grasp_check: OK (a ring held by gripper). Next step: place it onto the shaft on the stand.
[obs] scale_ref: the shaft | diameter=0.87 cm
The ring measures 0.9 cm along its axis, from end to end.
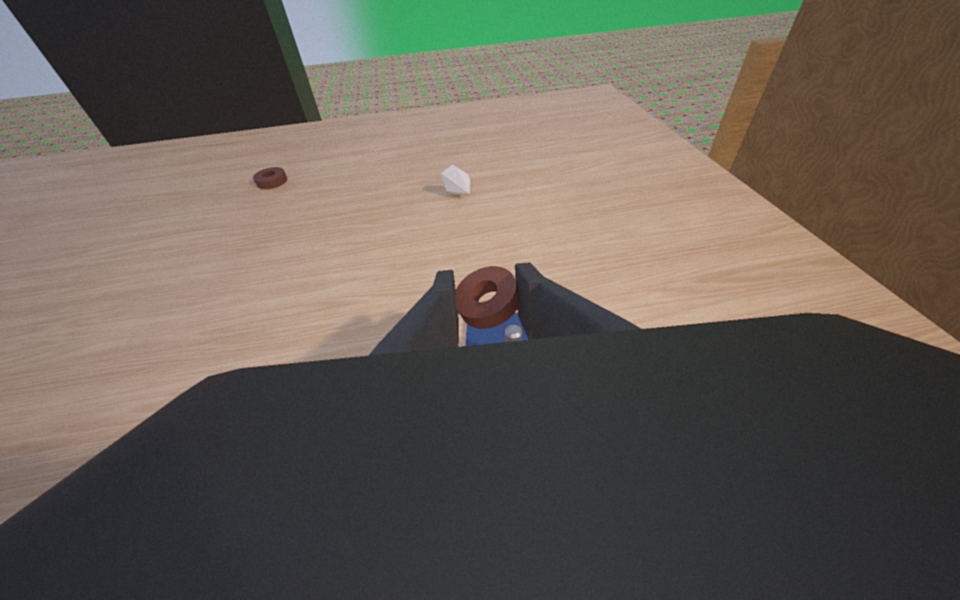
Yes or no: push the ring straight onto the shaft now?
No. Swing the ring's rear end 17 degrees right and 5 degrees away from the camera, pivoting on its bottom. Move the ring 11 mm right and 2 mm away from the camera. Then guide it straight on.
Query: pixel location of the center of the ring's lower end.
x=490, y=302
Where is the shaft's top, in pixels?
x=513, y=329
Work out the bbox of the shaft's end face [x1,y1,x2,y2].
[507, 325, 519, 334]
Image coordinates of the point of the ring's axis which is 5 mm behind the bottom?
x=486, y=295
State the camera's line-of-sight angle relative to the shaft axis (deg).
40 degrees
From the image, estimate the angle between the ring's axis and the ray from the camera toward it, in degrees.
43 degrees
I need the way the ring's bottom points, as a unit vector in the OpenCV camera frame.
[0.34, 0.61, 0.72]
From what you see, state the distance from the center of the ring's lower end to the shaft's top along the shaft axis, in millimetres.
22 mm
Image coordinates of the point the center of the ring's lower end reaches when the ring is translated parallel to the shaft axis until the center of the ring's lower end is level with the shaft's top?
x=491, y=332
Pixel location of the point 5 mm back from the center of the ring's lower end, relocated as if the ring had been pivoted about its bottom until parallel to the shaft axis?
x=489, y=294
